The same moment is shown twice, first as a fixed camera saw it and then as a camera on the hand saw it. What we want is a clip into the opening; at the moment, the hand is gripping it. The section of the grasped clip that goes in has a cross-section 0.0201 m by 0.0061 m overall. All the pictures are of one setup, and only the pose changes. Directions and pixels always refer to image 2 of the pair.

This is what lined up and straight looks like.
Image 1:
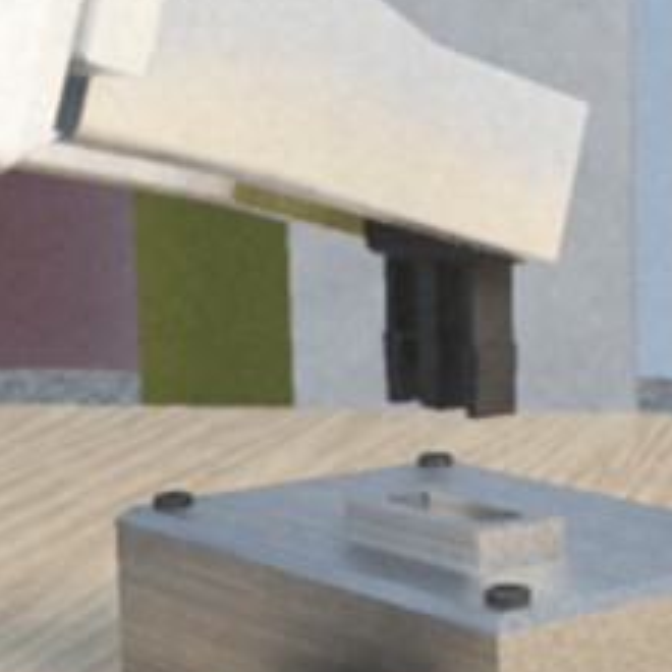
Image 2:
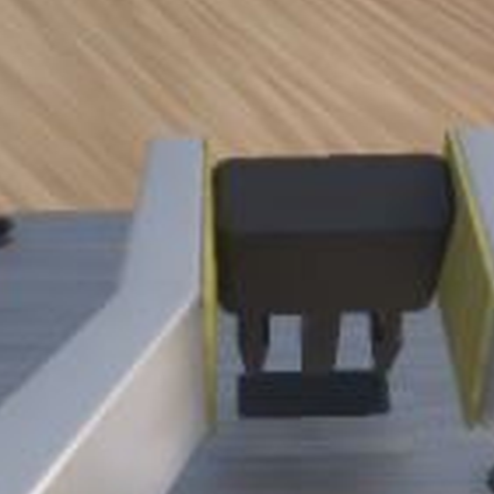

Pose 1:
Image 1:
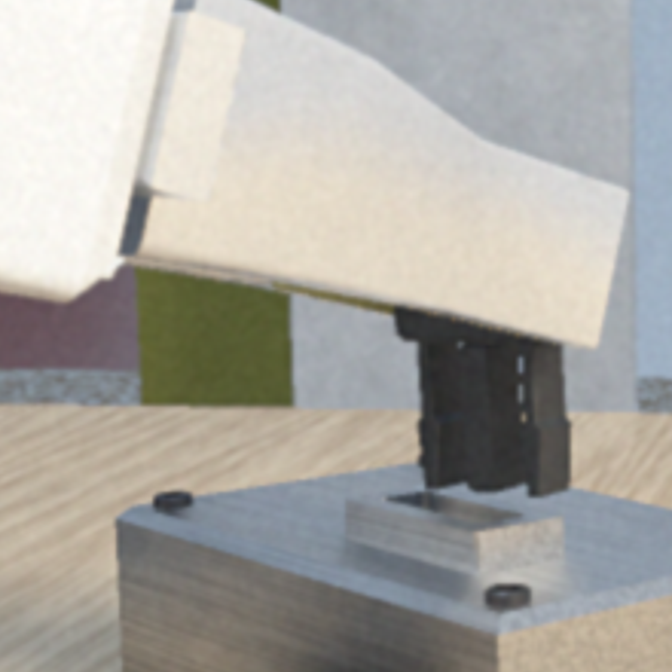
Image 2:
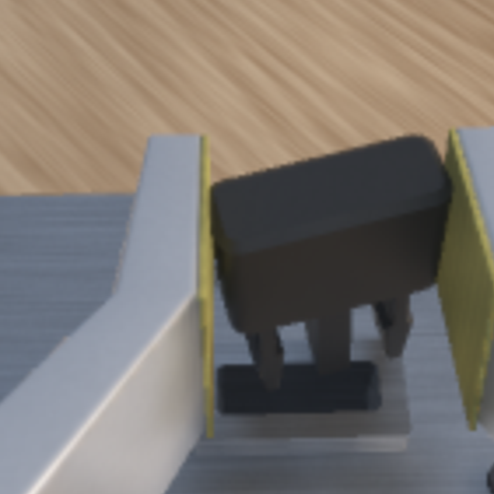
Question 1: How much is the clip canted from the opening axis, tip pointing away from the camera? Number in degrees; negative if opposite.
+1
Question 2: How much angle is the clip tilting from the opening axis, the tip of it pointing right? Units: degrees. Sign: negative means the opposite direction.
+3
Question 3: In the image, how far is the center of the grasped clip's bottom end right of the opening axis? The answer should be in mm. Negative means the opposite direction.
+3.3
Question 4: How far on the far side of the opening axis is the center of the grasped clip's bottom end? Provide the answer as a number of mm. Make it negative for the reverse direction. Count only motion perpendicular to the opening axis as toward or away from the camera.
+4.3
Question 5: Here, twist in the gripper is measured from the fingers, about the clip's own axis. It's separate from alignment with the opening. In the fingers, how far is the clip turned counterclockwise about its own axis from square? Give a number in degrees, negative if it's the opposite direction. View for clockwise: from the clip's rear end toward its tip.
+13

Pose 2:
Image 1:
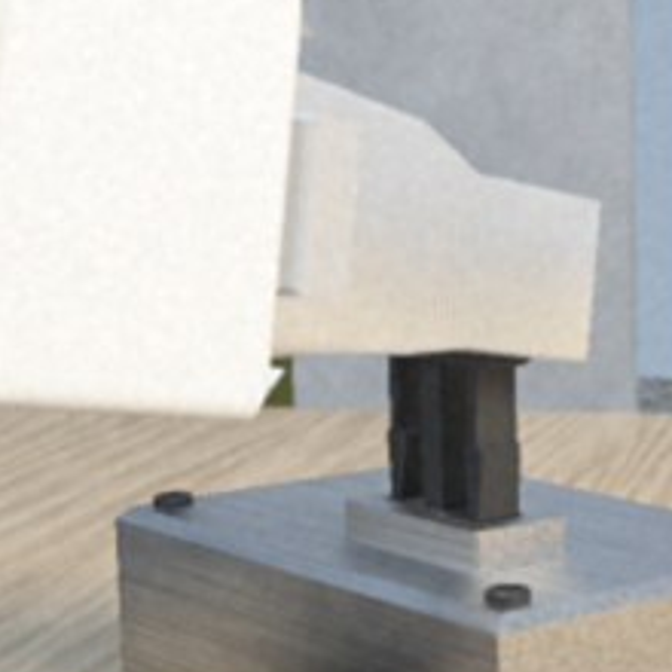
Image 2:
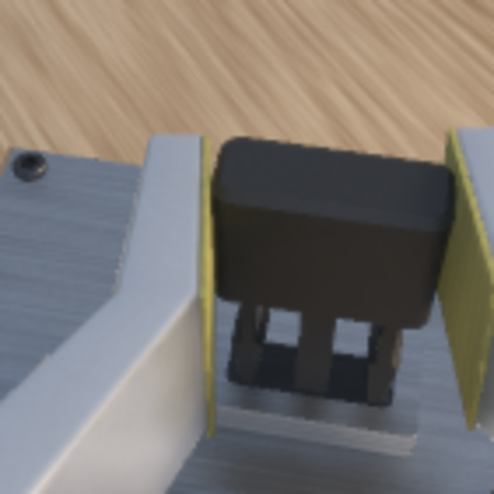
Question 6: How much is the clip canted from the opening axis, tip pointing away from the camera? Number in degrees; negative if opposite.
0
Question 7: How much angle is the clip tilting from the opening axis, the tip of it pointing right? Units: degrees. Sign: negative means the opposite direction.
0
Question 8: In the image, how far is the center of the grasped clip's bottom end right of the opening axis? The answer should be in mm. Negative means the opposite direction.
+0.3
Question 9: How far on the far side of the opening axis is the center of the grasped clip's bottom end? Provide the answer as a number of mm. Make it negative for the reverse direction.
0.0
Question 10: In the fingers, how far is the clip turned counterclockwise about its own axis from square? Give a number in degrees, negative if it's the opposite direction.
-11

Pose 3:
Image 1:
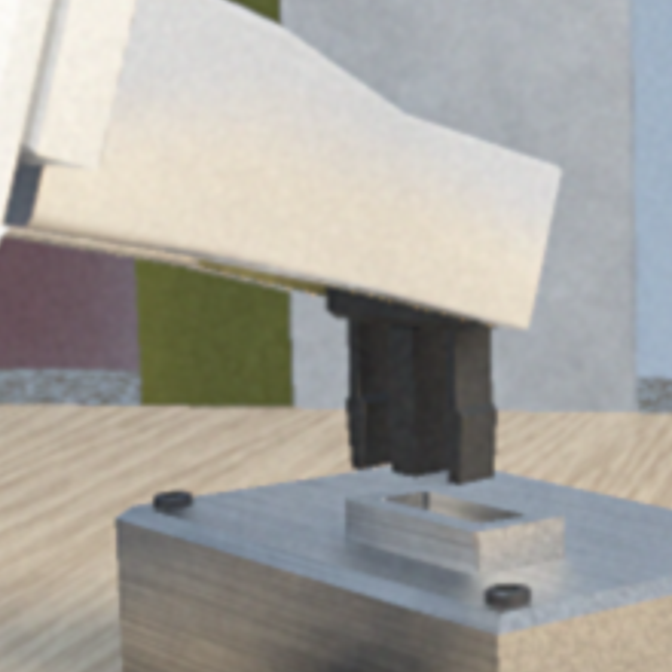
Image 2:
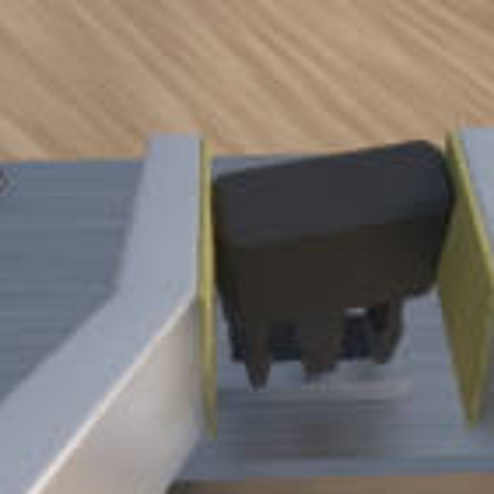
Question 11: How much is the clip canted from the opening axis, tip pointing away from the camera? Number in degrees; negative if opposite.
0
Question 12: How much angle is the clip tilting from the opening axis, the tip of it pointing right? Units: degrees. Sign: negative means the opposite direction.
0
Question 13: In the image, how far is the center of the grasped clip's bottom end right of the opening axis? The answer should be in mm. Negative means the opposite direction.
+1.5
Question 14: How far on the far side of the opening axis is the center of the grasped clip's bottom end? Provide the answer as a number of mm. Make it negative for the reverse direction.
-4.7
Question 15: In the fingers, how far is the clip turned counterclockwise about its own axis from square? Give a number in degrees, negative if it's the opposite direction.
+10

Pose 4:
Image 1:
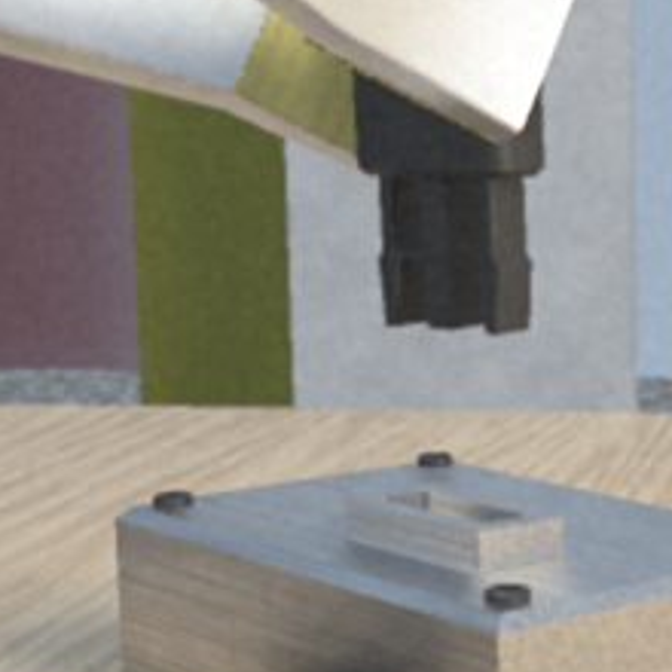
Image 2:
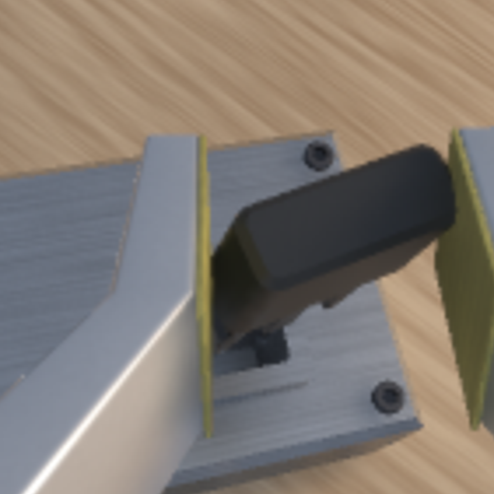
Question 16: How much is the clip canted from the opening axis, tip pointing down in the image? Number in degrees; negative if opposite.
-1
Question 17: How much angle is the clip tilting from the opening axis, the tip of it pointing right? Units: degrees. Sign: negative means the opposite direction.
0
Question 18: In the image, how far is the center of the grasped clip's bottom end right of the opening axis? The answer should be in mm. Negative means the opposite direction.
+1.9
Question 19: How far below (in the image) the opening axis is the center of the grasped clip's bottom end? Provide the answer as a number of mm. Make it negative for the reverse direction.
-0.4
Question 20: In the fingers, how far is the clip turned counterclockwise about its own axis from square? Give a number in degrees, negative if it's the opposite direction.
+23

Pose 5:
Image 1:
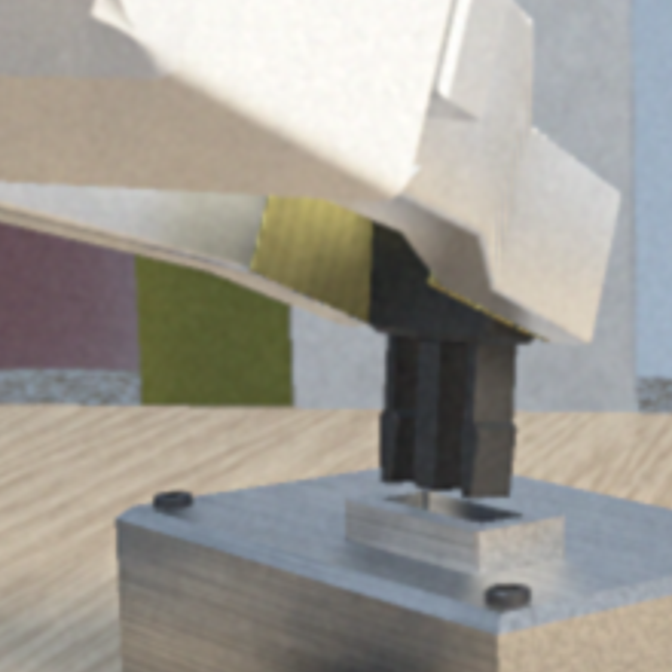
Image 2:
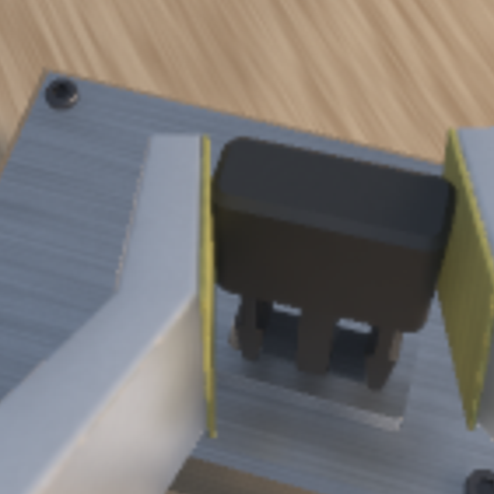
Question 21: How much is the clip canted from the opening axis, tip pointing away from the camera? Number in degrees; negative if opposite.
-6
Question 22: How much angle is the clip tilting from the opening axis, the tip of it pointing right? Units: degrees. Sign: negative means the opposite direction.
+1
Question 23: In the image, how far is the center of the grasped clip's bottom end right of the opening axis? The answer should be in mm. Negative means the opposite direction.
+1.0
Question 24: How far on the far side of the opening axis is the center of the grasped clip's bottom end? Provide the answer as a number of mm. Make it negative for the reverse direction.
-2.3
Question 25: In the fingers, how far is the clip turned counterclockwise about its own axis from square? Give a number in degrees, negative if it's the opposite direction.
-16
